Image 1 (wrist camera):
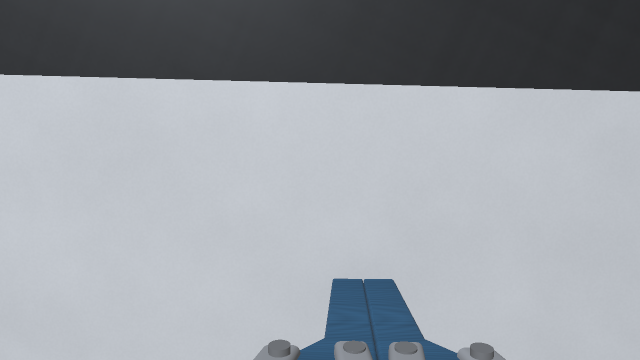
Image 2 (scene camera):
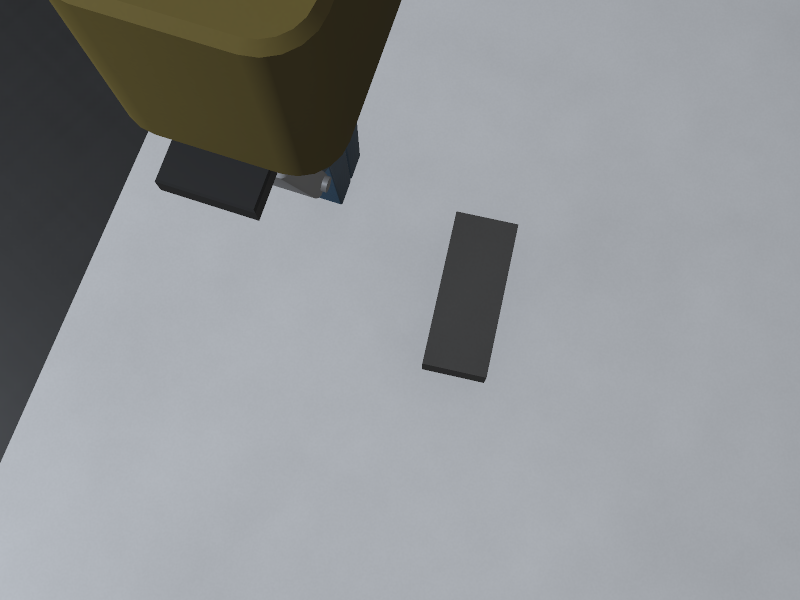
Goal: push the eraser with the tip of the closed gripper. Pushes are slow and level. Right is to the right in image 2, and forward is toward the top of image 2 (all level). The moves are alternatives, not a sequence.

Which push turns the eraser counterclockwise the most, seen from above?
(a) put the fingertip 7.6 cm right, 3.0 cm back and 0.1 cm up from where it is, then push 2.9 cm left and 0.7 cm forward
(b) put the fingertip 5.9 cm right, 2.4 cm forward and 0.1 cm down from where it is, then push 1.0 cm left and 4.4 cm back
(a)
